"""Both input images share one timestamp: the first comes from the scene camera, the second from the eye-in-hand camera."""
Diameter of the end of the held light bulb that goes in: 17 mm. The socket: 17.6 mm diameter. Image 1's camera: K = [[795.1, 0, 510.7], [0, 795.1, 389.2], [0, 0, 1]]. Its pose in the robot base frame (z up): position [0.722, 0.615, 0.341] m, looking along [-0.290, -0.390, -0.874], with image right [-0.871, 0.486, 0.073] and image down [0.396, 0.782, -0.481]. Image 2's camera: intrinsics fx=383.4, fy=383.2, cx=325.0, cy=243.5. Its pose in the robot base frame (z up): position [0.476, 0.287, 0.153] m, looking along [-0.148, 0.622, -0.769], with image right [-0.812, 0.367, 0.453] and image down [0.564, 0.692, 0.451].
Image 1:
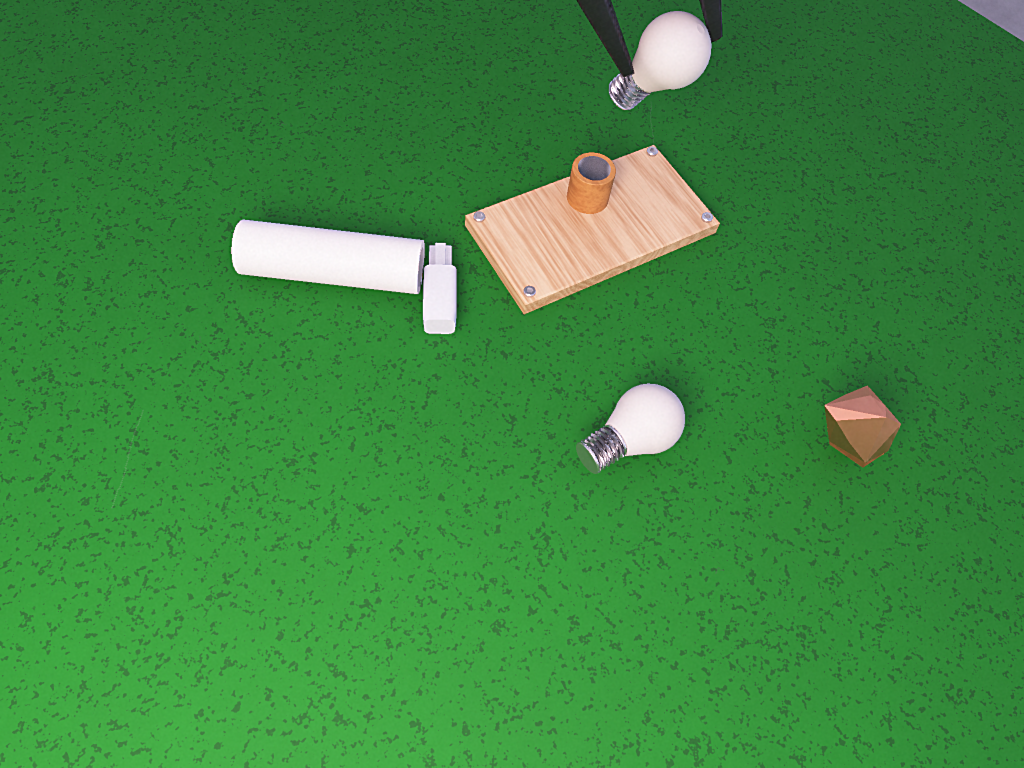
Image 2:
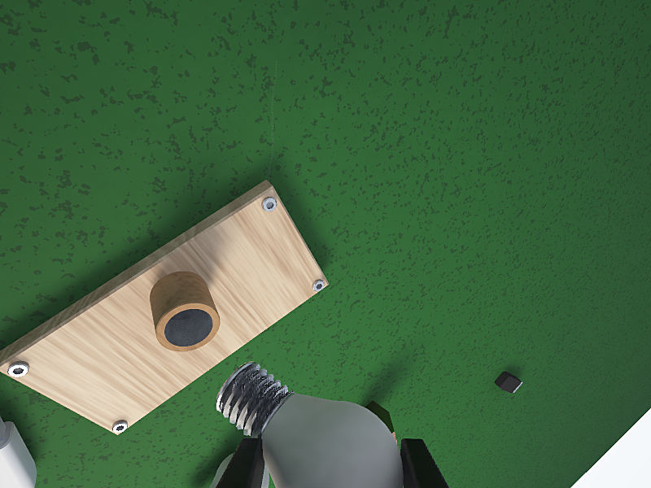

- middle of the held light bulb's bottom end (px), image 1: (620, 95)
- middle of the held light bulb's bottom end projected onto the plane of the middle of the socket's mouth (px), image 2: (206, 305)

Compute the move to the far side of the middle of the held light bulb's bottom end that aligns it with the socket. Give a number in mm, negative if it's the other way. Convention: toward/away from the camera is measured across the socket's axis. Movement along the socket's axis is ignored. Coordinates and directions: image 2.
7.7

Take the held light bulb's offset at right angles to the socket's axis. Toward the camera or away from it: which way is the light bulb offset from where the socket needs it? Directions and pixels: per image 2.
Toward
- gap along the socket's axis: 40.6 mm
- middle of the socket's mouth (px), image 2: (189, 328)
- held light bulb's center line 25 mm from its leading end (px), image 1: (656, 66)
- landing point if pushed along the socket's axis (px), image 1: (606, 156)
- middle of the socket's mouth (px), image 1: (594, 168)
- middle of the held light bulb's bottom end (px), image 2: (235, 384)

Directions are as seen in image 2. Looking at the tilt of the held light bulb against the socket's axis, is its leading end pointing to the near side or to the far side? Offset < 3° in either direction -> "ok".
near side
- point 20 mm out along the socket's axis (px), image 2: (200, 364)
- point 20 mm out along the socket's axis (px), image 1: (600, 139)

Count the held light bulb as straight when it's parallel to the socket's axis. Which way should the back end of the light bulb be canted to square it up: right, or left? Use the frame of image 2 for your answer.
It should be canted left.

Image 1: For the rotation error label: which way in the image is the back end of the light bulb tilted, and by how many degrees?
Right, 30.7°

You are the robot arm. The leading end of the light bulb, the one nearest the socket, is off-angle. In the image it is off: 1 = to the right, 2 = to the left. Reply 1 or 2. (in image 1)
2
